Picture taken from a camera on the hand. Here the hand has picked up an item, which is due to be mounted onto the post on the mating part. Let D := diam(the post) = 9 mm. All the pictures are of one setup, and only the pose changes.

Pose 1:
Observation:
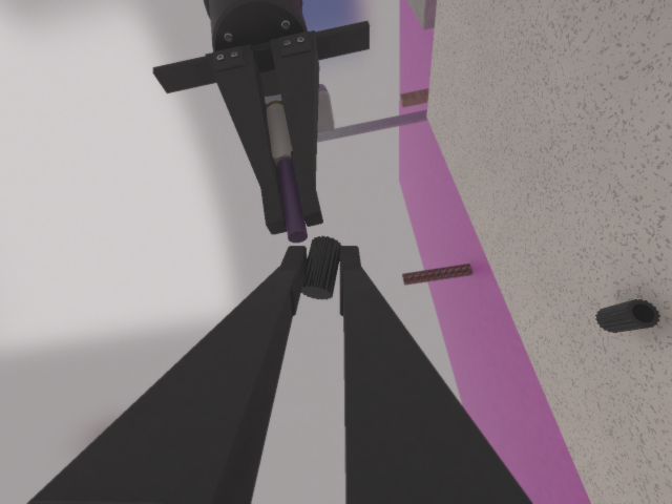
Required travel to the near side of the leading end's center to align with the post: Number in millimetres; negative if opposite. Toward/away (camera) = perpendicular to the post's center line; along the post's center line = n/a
3.3

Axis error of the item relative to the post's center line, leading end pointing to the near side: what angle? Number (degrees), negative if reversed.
1
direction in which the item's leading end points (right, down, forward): [0.17, -0.86, 0.49]

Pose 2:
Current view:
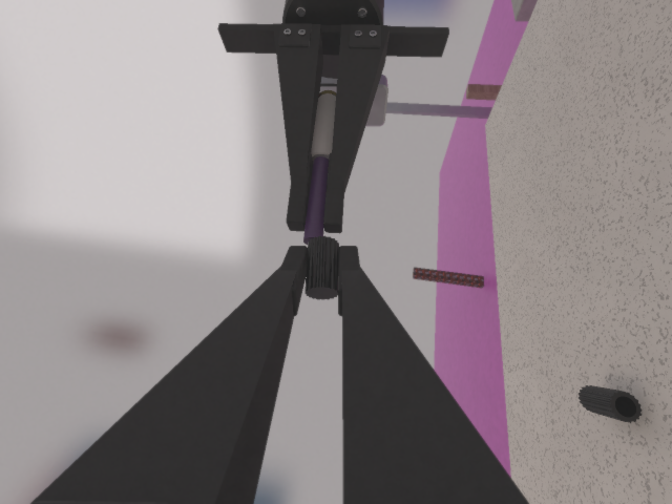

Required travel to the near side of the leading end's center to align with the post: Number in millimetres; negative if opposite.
-1.1

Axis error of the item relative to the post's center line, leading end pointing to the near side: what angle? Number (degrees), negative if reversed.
-5
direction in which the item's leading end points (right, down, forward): [0.01, -0.86, 0.50]

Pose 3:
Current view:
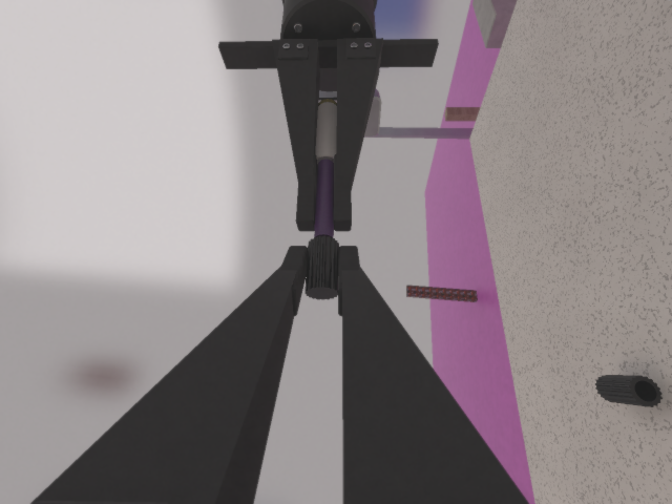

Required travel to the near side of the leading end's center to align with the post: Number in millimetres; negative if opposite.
0.0

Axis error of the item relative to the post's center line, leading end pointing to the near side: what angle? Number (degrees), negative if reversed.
0
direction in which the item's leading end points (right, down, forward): [0.01, -0.86, 0.50]

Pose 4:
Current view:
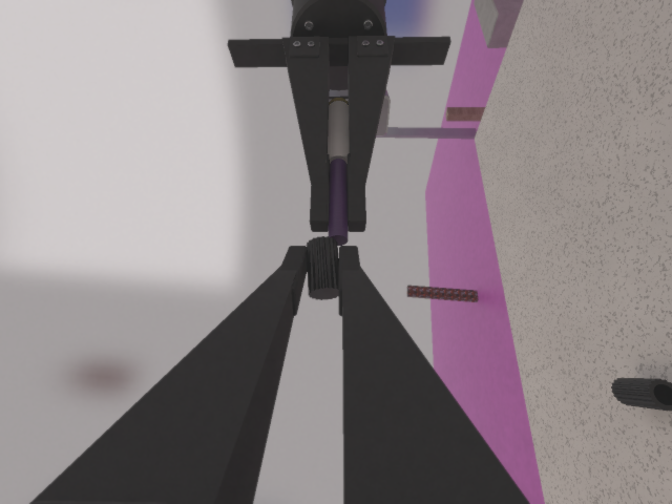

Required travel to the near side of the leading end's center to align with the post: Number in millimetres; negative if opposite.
2.1

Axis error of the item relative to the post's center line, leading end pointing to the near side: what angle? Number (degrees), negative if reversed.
2
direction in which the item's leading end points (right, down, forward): [-0.08, -0.88, 0.48]

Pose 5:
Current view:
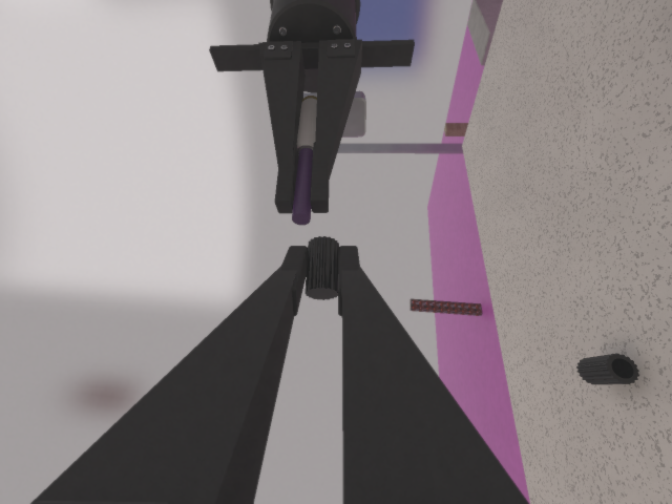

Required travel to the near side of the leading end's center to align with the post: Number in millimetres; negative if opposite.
-1.2

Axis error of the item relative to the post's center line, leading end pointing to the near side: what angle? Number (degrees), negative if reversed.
4
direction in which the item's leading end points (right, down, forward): [0.01, -0.87, 0.49]

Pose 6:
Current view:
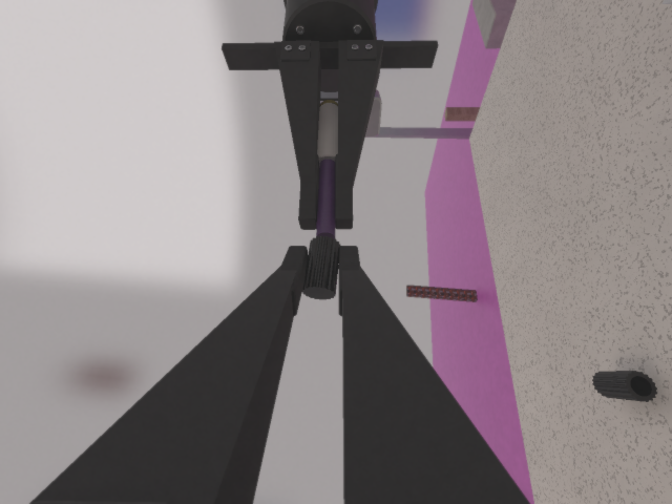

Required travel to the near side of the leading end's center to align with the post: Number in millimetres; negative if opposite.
-2.1

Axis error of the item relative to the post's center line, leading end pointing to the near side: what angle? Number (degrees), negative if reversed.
0
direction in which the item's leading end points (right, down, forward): [0.10, -0.86, 0.50]

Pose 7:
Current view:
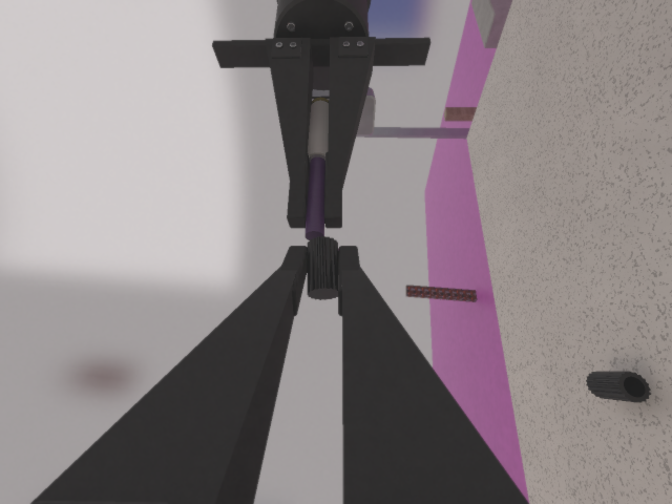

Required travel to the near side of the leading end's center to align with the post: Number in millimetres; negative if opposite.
-0.7

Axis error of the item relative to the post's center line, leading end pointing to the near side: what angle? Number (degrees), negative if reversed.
2
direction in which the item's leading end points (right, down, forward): [-0.05, -0.88, 0.47]

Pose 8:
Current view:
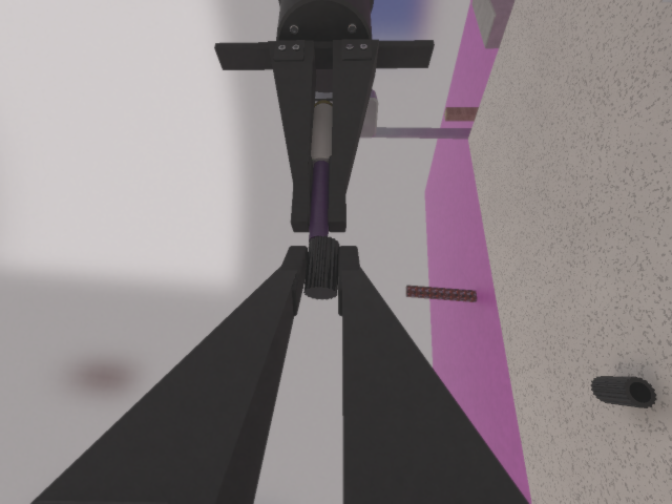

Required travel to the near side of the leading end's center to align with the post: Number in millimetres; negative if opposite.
-0.6
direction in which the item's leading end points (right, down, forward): [0.04, -0.86, 0.50]
